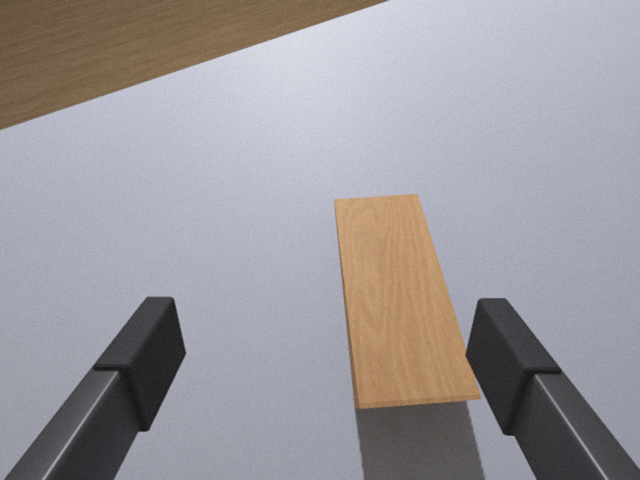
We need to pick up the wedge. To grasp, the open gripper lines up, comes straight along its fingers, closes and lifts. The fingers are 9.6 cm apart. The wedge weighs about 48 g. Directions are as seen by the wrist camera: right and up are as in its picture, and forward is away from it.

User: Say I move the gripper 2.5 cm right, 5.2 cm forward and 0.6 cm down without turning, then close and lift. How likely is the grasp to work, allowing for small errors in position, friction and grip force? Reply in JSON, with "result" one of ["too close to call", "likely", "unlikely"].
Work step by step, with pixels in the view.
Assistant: Open fingertips: (276, 313) and (477, 314)
Their height above the table: 1.3 cm
Way in: clear.
The fingers overlap it by 3.2 cm from their tips.
Width at the pads: 4.9 cm
Once gripped, the pads press on it head-on.
Weight: about 48 g
Center of mass: (396, 312)
The pads can hold that.
Answer: {"result": "likely"}
